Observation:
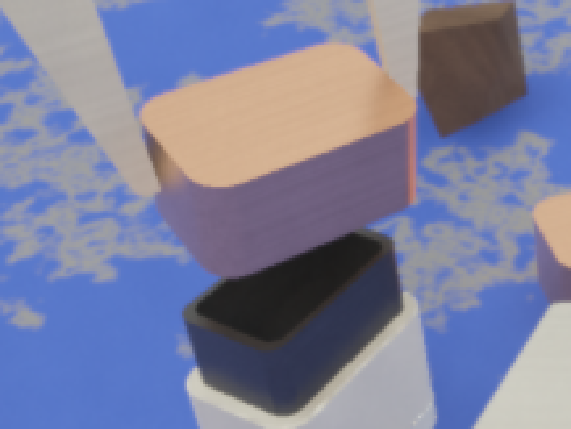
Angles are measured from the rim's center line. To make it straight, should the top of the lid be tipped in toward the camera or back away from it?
It should be tipped 7 degrees back away from the camera.

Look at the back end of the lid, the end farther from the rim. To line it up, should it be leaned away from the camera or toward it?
Away

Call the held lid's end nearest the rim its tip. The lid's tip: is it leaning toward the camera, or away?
away

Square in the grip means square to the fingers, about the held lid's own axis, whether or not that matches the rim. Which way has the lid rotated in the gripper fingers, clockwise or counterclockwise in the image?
Counterclockwise

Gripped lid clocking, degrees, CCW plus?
+9°

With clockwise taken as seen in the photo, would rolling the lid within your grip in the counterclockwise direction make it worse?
Yes

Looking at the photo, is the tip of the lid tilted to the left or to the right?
To the left.

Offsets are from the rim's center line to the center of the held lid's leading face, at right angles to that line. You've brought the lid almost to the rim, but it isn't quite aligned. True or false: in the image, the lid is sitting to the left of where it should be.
False

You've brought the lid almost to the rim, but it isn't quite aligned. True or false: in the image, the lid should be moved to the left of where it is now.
True

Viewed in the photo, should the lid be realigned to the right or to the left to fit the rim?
Left

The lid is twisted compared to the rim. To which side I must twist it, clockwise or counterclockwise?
Counterclockwise

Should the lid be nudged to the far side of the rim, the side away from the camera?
No

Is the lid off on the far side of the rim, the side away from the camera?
Yes
